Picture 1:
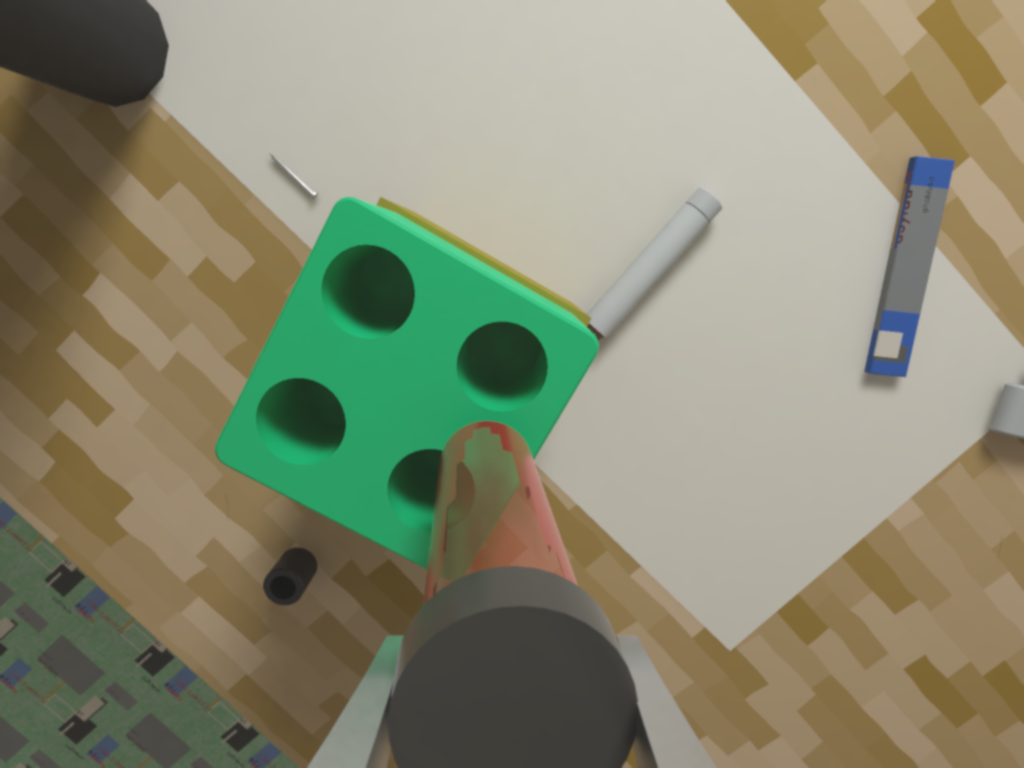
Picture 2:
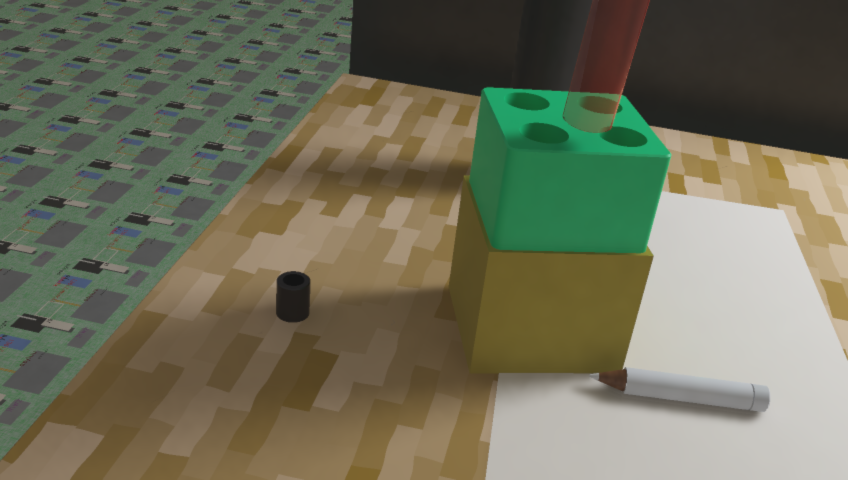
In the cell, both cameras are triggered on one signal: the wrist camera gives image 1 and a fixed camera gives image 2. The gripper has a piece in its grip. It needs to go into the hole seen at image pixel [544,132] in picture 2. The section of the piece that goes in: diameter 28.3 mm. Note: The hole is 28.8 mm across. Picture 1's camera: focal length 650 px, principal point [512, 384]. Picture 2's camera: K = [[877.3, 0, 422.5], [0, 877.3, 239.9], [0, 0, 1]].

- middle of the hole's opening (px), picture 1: [431, 491]
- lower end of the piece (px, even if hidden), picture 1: [486, 465]
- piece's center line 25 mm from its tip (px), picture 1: [489, 493]
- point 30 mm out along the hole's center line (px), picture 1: [418, 528]
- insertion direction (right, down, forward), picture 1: [0.00, -0.19, 0.98]
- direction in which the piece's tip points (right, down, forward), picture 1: [-0.07, -0.18, 0.98]
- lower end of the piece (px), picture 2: [586, 122]
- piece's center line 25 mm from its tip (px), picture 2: [598, 81]
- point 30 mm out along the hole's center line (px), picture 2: [553, 83]
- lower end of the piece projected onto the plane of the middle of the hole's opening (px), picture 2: [582, 141]
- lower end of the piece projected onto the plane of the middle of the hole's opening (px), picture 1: [487, 453]
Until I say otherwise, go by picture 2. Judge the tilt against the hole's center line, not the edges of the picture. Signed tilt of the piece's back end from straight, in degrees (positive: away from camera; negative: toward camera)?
-2°
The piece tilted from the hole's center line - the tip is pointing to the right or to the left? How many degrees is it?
4 degrees left
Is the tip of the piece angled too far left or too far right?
Too far left
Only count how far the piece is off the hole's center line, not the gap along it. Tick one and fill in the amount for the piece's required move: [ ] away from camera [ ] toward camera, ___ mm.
Away from camera, 3 mm
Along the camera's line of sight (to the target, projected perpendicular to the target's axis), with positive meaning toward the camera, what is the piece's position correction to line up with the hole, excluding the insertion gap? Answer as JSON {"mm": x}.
{"mm": -3}
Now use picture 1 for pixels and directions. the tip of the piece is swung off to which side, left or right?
left
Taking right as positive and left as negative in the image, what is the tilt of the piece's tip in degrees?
-4°
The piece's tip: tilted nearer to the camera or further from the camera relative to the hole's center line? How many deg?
2 degrees further
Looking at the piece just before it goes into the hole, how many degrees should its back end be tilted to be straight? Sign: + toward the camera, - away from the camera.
-2°
